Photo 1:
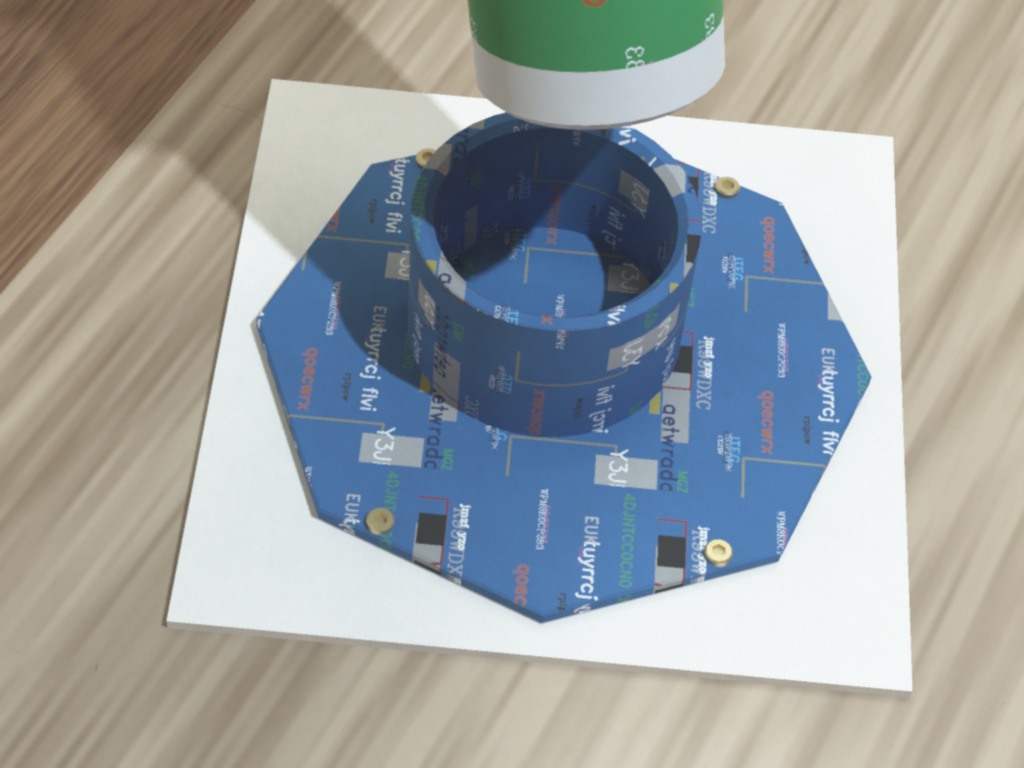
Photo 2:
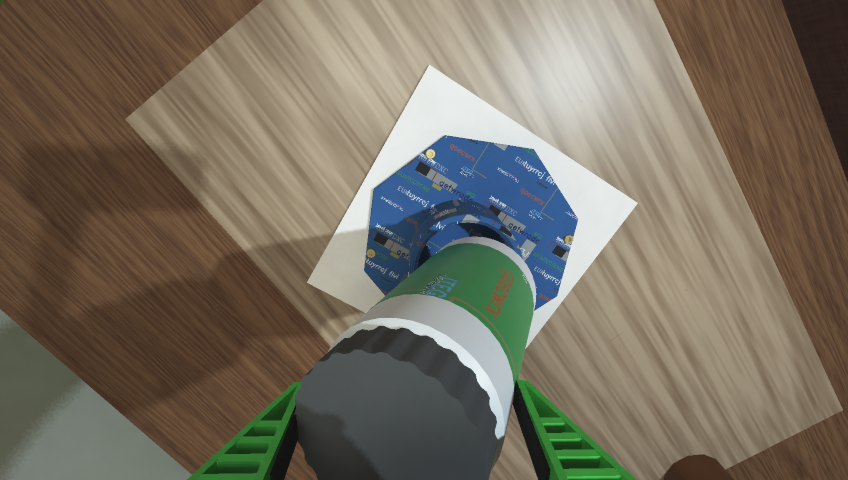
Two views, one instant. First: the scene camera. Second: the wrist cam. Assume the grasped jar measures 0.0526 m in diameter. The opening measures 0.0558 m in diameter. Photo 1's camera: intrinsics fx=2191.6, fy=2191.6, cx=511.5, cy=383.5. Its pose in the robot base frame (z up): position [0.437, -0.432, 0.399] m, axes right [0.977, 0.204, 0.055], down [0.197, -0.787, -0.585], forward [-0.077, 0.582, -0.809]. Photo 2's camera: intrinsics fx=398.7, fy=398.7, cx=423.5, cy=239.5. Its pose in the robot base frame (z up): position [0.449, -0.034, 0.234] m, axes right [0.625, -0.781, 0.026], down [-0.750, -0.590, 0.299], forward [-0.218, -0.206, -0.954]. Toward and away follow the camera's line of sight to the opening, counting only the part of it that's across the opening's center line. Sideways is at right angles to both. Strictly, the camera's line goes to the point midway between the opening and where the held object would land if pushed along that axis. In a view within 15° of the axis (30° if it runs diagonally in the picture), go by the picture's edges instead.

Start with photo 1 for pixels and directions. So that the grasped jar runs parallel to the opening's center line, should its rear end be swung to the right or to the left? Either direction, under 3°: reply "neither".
right
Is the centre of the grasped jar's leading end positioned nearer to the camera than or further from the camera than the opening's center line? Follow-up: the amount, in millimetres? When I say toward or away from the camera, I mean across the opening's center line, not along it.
3.4 mm further
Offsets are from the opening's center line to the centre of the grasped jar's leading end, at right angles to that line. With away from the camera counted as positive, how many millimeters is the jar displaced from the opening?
3.4 mm
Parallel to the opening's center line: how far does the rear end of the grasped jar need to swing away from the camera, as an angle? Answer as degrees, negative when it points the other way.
-19.6
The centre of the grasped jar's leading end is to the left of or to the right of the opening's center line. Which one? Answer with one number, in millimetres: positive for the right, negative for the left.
5.9
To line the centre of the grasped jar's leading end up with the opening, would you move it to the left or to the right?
left
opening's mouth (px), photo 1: (556, 213)
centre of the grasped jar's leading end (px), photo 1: (600, 76)
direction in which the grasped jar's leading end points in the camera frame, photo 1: [0.08, 0.83, 0.55]
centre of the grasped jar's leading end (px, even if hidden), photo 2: (478, 289)
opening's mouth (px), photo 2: (466, 270)
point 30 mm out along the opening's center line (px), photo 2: (473, 292)
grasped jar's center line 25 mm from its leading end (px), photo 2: (465, 311)
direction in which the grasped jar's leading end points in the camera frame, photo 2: [0.34, -0.24, 0.91]
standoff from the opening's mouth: 41.9 mm
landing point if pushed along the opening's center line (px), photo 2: (467, 259)
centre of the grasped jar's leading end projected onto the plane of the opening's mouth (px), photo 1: (584, 205)
